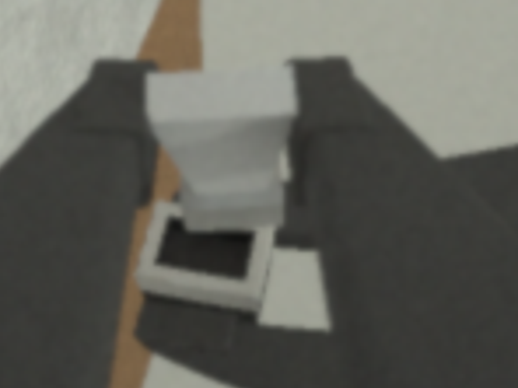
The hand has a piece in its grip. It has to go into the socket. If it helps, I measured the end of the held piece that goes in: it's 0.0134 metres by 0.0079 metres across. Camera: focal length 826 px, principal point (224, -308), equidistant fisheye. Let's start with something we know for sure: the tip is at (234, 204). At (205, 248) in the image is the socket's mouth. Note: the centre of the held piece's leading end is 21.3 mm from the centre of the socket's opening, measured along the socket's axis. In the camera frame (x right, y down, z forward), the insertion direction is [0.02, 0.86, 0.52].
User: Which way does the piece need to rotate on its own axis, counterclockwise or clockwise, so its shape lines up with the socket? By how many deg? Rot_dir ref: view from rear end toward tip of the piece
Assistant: Clockwise, 14°

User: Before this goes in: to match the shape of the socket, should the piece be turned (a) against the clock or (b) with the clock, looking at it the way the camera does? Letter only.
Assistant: b

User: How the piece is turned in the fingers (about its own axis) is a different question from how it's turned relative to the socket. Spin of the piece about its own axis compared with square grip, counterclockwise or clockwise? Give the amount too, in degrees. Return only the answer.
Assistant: Counterclockwise, 2°

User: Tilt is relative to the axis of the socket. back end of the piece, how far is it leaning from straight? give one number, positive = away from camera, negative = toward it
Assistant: -4°

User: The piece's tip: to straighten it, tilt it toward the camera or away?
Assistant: Toward, by 4°.

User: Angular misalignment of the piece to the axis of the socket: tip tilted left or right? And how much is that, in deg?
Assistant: Right, 2°

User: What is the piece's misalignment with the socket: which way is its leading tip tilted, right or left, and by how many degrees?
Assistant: Right, 2 degrees

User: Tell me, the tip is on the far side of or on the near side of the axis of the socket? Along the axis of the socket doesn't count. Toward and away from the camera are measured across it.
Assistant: Near side
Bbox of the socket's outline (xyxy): [153, 214, 257, 282]
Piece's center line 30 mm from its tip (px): (223, 121)
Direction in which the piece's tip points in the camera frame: [0.05, 0.82, 0.58]
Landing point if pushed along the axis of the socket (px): (235, 253)
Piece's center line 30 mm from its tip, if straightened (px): (231, 104)
